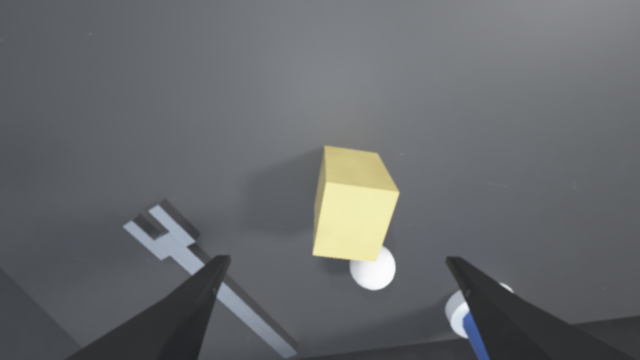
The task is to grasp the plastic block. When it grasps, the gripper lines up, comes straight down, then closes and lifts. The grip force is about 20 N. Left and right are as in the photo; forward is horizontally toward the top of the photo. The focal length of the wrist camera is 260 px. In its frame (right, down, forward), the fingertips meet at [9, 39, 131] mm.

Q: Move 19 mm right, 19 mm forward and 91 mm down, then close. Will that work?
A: No

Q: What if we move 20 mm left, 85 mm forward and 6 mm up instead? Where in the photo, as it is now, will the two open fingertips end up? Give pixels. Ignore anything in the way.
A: [128, 78] and [449, 81]

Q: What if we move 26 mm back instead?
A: [238, 294] and [435, 295]

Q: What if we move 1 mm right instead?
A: [233, 257] and [448, 258]

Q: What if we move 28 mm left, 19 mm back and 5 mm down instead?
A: [189, 277] and [384, 278]

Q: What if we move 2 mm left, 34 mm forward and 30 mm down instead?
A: [234, 170] and [431, 171]

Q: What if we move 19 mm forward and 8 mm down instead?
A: [229, 216] and [447, 217]

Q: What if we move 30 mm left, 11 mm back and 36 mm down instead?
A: [203, 230] and [371, 231]
